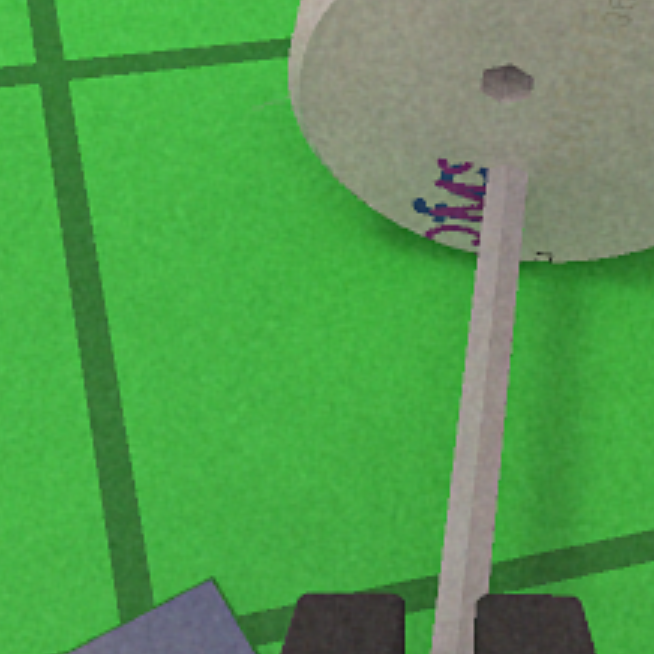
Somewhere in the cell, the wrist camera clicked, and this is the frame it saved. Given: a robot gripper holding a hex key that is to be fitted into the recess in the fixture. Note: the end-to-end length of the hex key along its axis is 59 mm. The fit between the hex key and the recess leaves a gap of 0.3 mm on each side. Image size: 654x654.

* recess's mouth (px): [506, 84]
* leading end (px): [507, 177]
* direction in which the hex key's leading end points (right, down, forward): [0.07, -0.70, 0.71]
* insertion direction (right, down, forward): [0.06, -0.73, 0.68]
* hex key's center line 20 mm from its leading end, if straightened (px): [488, 394]
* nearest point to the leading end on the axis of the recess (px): [506, 86]
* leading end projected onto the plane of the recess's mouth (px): [508, 175]
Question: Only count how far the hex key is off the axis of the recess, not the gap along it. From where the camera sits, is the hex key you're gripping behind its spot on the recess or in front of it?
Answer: Behind
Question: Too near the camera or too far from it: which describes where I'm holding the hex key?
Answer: Too far from it.
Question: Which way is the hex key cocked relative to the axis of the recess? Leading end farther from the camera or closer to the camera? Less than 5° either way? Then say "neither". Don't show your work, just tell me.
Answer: neither
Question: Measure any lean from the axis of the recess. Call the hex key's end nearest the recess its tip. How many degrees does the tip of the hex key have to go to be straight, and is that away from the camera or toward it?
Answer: 2°, toward the camera
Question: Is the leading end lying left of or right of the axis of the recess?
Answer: right
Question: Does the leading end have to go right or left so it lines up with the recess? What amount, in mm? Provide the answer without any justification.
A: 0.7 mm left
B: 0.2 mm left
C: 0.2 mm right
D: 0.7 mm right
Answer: A
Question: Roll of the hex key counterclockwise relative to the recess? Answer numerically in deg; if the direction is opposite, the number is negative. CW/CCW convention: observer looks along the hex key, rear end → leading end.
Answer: 6
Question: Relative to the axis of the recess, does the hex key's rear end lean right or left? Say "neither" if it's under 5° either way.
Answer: neither
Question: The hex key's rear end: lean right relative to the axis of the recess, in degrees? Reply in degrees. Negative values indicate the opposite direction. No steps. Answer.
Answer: -1
